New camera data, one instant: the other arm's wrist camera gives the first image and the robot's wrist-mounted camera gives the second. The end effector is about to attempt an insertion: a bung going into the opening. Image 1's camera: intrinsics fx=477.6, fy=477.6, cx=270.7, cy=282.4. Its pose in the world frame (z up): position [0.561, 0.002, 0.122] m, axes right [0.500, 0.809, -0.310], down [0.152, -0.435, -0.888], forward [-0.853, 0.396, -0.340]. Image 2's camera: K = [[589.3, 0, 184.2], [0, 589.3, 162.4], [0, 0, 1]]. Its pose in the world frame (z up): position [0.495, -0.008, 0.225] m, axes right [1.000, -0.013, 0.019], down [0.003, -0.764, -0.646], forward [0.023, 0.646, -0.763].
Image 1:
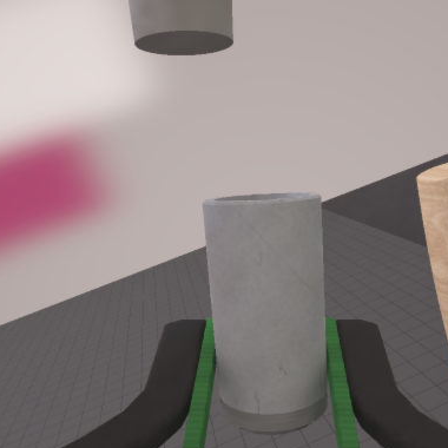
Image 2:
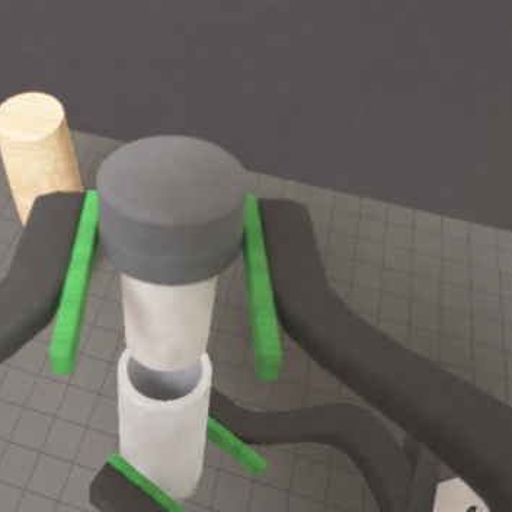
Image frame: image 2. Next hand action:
Move the bung 10.6 mm away from the viewer. Then guide it straight in.
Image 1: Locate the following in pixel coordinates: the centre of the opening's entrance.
(261, 196)
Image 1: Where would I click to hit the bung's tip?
(184, 44)
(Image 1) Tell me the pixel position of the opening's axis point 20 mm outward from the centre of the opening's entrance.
(253, 61)
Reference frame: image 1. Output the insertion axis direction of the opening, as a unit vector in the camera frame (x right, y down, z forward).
[0.06, 0.97, 0.24]
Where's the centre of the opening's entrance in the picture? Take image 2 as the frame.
(164, 367)
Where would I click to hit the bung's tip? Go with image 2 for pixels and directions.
(166, 336)
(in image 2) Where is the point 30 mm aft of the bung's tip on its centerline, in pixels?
(172, 189)
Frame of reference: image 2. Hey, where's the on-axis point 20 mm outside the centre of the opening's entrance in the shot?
(167, 296)
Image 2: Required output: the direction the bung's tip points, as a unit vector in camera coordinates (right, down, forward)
[-0.04, 0.83, 0.55]
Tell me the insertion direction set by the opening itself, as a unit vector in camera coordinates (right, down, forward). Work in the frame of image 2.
[-0.04, 0.83, 0.55]
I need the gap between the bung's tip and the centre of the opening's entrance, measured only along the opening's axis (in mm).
21.6 mm
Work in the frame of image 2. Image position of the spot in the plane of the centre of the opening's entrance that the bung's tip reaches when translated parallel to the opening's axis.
(163, 415)
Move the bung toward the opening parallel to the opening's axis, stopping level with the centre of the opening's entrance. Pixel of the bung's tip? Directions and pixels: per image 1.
(199, 202)
